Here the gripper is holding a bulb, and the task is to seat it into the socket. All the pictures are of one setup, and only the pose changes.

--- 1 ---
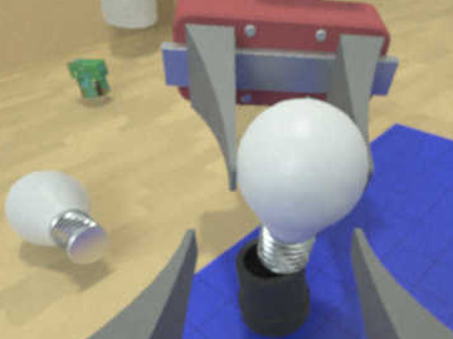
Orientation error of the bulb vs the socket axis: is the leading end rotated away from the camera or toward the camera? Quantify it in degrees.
away, 10 deg
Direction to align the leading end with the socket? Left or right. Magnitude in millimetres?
left, 7 mm
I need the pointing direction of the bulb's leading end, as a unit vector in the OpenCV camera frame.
[-0.10, 0.63, 0.77]

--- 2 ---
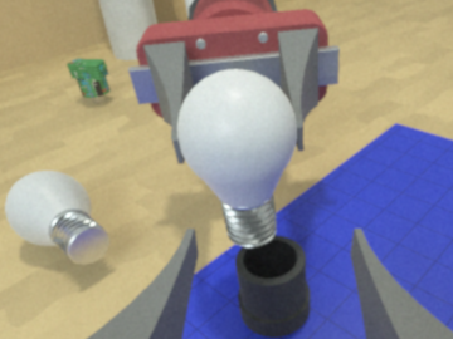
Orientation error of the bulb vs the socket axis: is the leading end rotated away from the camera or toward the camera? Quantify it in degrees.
0 deg
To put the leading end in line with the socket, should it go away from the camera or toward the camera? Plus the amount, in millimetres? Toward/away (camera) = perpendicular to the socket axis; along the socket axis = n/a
toward, 15 mm
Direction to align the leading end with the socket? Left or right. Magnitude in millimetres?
right, 7 mm
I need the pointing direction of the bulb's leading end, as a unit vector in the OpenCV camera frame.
[0.07, 0.75, 0.66]

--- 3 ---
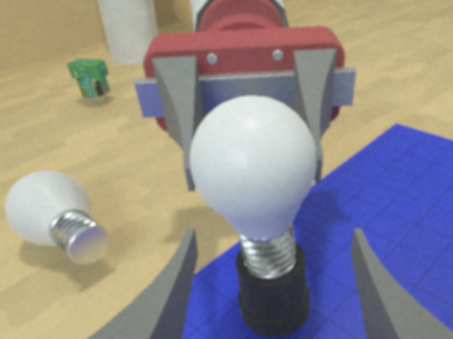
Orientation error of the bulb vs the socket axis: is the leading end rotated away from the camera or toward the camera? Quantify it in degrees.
toward, 1 deg
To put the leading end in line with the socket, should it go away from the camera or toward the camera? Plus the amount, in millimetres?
away, 2 mm
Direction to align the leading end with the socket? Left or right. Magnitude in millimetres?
0 mm
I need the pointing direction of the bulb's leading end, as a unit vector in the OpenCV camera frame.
[0.11, 0.75, 0.65]

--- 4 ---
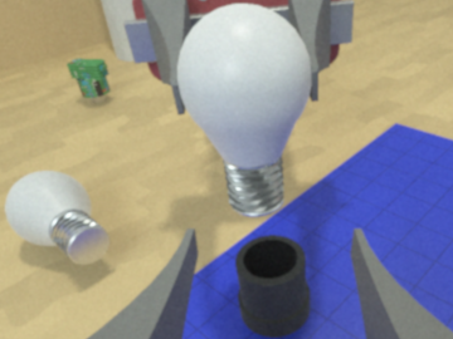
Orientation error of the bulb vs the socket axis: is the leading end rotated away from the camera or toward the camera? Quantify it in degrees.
toward, 2 deg
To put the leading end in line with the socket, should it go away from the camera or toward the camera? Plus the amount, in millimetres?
toward, 9 mm
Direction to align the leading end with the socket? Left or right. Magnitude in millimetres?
right, 3 mm
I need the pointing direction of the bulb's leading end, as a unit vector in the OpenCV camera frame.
[0.05, 0.78, 0.62]

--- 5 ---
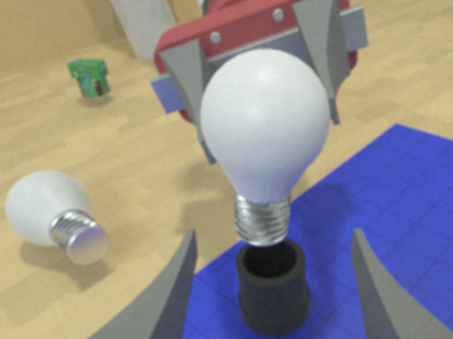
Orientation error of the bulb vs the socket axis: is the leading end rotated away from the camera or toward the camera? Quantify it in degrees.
0 deg
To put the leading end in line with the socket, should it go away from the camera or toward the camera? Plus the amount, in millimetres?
toward, 5 mm
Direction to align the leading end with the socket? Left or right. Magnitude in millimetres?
right, 3 mm
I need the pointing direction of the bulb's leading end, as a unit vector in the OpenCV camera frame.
[-0.05, 0.76, 0.64]

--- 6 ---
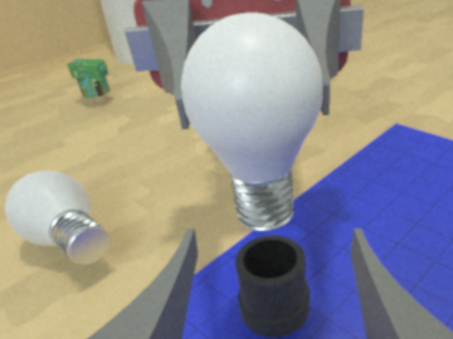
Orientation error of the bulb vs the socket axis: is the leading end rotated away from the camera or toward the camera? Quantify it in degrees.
0 deg
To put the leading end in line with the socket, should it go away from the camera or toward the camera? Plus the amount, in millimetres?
0 mm
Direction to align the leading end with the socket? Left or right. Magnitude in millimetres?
0 mm
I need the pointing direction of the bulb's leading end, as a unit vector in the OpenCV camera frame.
[0.07, 0.75, 0.66]

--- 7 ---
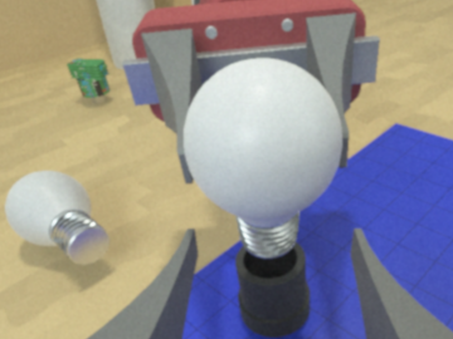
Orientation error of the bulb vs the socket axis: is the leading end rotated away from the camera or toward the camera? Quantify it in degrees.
away, 17 deg
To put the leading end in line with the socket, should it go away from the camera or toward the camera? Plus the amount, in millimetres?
away, 9 mm
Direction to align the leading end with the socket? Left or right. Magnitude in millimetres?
left, 1 mm
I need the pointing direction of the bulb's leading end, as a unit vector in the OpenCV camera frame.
[0.02, 0.53, 0.85]

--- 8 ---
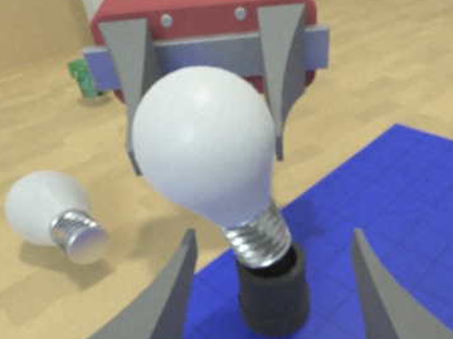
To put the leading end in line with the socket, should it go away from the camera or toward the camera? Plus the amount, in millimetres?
away, 11 mm
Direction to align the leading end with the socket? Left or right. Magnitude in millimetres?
right, 2 mm
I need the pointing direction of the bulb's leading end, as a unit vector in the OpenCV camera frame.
[0.36, 0.70, 0.62]
